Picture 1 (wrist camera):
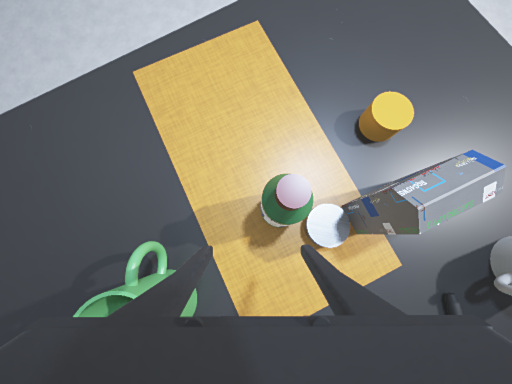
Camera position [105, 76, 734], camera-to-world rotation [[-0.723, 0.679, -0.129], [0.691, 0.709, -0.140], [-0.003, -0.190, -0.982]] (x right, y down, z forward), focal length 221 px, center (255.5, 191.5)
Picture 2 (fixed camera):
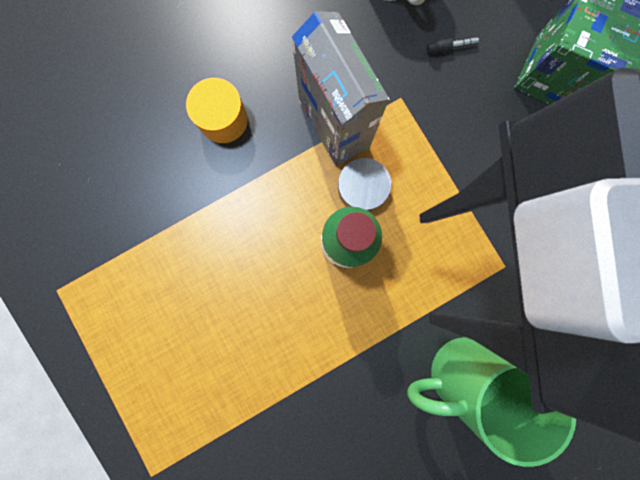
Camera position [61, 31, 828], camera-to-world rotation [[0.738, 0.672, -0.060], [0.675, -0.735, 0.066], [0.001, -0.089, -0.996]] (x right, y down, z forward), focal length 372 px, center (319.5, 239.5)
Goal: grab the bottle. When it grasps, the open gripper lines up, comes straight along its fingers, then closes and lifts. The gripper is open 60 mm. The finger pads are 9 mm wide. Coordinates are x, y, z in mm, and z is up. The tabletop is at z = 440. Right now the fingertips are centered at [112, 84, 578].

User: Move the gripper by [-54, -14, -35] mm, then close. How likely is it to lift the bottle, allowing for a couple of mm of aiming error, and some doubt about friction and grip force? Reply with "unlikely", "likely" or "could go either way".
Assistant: likely

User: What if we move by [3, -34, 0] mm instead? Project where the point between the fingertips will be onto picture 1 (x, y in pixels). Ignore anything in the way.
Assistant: [220, 218]

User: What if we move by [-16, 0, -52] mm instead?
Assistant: [269, 234]

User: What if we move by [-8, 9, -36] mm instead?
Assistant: [271, 248]

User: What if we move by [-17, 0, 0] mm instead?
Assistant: [274, 233]

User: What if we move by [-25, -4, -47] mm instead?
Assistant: [273, 224]

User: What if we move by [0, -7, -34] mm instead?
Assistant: [251, 241]

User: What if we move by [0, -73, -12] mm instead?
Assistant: [192, 179]

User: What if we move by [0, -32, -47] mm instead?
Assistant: [232, 220]
